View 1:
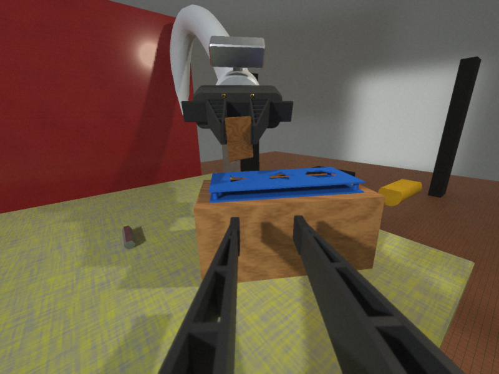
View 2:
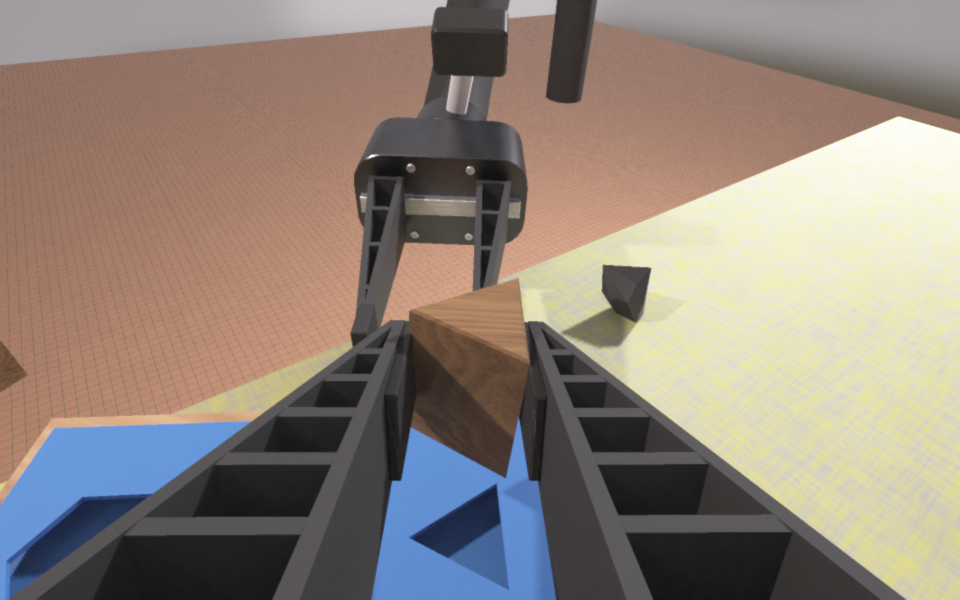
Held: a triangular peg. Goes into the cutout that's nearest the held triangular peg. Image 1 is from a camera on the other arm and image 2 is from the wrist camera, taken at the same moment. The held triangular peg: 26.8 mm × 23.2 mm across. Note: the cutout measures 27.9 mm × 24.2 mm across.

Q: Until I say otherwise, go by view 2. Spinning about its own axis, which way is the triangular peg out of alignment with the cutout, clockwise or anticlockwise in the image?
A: It's out clockwise.

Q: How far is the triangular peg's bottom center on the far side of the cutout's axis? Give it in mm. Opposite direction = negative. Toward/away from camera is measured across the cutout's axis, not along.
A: +15

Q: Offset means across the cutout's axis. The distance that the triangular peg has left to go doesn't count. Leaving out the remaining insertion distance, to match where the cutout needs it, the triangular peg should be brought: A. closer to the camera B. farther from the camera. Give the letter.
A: A

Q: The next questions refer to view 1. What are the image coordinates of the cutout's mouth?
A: (237, 178)

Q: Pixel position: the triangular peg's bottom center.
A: (237, 158)

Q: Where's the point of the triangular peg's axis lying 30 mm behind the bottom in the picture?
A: (234, 126)

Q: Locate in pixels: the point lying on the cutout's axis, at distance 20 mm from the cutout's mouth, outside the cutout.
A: (237, 159)

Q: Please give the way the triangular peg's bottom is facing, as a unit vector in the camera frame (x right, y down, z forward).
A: [0.06, 0.95, 0.32]

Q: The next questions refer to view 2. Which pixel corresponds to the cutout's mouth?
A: (471, 533)

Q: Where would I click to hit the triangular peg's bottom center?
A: (471, 430)

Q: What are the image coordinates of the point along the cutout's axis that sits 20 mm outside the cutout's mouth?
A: (474, 493)

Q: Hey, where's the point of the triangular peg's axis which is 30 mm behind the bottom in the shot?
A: (482, 343)

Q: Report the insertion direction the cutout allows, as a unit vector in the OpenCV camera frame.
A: [-0.05, 0.77, 0.64]

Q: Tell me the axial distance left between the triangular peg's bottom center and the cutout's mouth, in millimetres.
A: 24 mm

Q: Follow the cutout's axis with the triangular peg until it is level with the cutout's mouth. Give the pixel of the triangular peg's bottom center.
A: (468, 481)

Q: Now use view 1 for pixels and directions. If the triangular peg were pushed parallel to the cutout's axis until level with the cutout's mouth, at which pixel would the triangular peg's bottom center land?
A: (238, 181)
